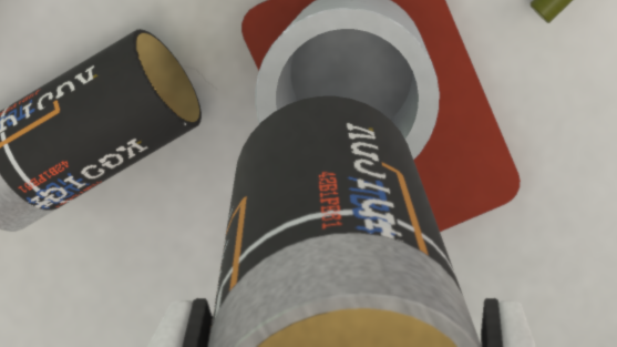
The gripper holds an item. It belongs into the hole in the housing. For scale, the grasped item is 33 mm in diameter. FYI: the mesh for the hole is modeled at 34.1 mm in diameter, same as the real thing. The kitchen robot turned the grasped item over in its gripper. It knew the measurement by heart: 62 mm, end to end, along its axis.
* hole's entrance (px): (347, 99)
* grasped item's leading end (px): (325, 179)
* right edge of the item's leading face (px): (413, 174)
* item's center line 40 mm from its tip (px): (339, 310)
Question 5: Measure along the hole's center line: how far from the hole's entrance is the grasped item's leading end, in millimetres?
Unclear from nearly end-on: about 38 to 57 mm. A look from the side would settle it.
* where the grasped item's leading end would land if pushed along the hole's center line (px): (337, 122)
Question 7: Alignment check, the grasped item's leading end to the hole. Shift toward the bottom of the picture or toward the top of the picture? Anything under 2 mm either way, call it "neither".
up
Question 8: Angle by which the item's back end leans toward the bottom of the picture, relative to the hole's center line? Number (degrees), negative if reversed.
7.6
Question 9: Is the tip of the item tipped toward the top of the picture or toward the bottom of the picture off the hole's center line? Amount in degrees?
up, 7.6°
